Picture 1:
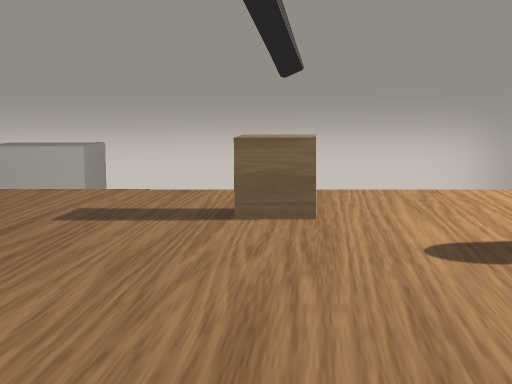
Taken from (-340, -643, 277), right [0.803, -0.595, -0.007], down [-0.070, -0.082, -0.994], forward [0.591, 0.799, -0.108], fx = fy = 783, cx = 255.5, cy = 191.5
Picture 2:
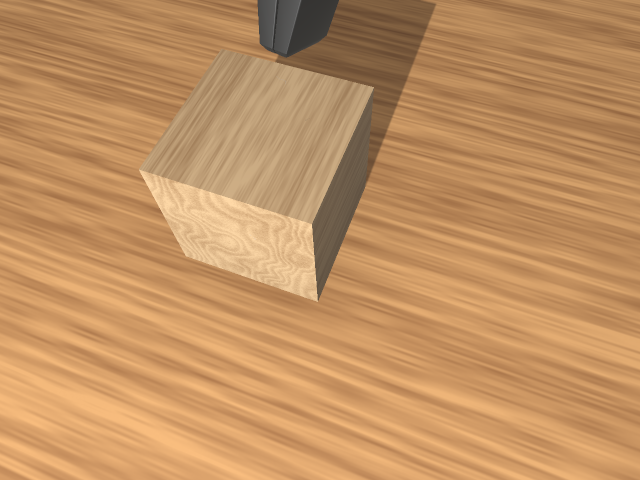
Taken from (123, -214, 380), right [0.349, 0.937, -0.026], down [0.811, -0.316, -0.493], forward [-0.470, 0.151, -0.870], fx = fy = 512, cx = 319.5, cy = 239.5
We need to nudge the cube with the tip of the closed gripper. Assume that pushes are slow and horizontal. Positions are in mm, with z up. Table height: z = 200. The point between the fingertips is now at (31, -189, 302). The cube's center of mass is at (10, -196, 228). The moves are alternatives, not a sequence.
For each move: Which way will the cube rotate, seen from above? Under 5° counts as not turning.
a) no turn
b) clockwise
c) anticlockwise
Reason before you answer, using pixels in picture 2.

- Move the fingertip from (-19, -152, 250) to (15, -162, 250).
Center of mass: (271, 179)
Path: (352, 48) to (363, 121)
Looking along the push, its line passes 34 mm left of the center of mass.
Pushing on the left turns it clockwise.
Answer: b

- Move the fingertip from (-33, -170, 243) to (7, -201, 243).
Center of mass: (271, 179)
Path: (295, 53) to (248, 152)
Looking along the push, its line passes 6 mm right of the center of mass.
Pushing on the right turns it counterclockwise.
Answer: c

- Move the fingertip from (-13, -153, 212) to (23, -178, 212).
Center of mass: (271, 179)
Path: (352, 130) to (329, 215)
Looking along the push, its line passes 22 mm left of the center of mass.
Pushing on the left turns it clockwise.
Answer: b

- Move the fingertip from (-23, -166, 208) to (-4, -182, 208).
Center of mass: (271, 179)
Path: (318, 130) to (297, 172)
Looking along the push, its line passes 1 mm left of the center of mass.
That leaves almost no lever to turn it.
Answer: a
